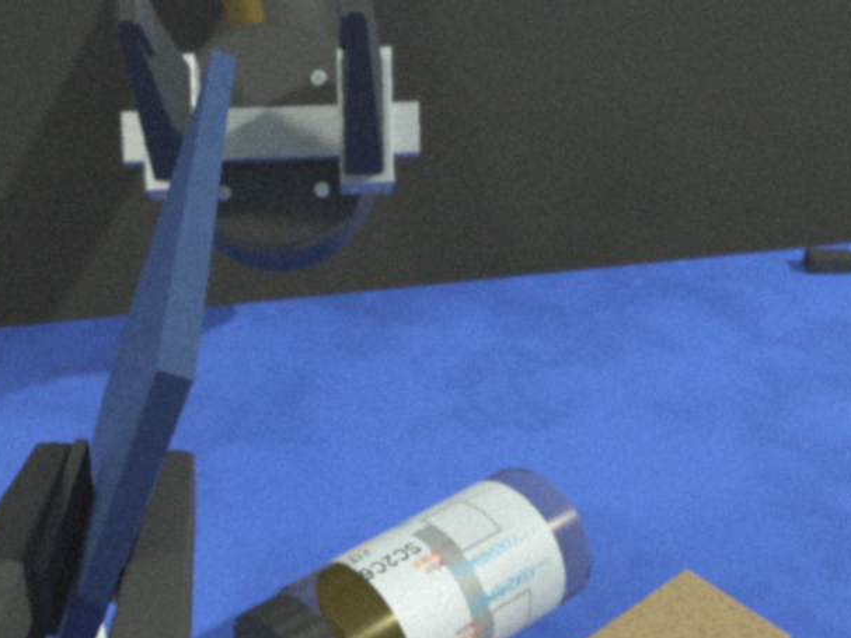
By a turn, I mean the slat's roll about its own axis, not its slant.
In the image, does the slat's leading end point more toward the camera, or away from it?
Away

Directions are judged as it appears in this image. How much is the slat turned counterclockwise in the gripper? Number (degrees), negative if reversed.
-18

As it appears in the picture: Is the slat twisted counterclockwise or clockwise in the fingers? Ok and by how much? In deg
Clockwise, 18 deg

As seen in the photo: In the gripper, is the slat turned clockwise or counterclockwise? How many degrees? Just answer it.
Clockwise, 18 deg
